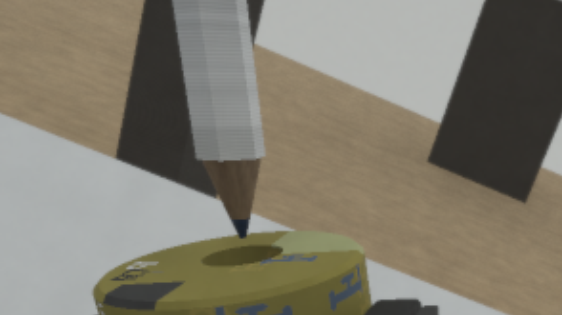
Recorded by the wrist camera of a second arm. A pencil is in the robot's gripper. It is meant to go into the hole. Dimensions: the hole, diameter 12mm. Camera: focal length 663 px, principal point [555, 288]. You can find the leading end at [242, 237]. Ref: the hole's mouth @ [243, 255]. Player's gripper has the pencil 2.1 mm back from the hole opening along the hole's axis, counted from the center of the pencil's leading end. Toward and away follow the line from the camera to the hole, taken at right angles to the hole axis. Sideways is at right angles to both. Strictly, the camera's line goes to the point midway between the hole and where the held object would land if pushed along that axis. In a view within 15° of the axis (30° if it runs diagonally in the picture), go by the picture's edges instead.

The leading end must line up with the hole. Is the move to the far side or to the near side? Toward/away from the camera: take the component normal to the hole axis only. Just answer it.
near side

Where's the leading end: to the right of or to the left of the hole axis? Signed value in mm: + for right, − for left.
0.5
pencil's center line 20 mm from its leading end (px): [225, 109]
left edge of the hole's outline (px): [201, 261]
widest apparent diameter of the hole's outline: 83 px
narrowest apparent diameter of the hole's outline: 18 px
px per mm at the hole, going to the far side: 1.5
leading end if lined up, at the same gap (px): [240, 242]
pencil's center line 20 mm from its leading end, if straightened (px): [217, 110]
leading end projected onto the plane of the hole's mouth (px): [245, 250]
